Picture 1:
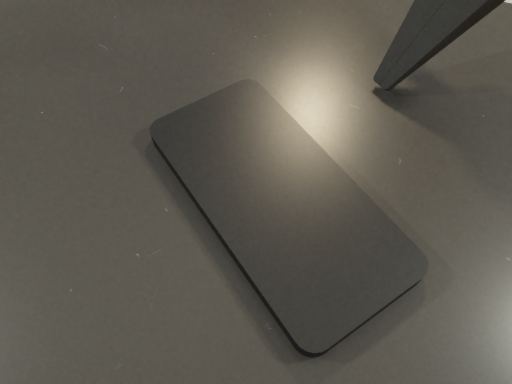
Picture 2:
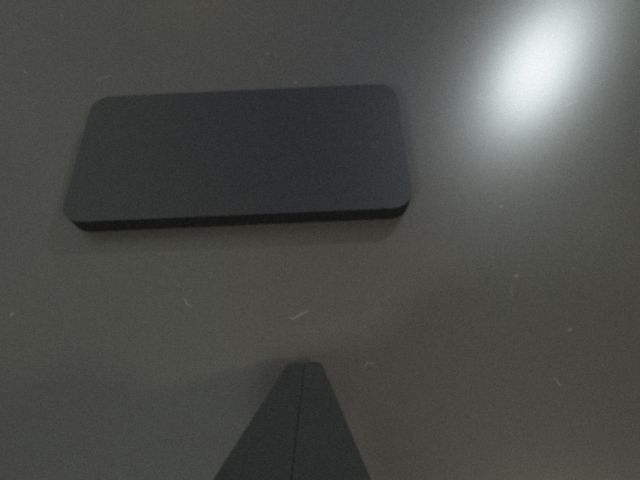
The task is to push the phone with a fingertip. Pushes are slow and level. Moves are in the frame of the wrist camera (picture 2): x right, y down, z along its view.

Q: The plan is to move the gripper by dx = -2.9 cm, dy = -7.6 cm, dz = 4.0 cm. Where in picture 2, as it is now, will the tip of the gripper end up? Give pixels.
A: [245, 179]

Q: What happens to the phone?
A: It slides along with almost no turn.

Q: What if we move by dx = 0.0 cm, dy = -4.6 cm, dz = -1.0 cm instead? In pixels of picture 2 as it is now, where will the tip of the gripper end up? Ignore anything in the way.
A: [304, 244]
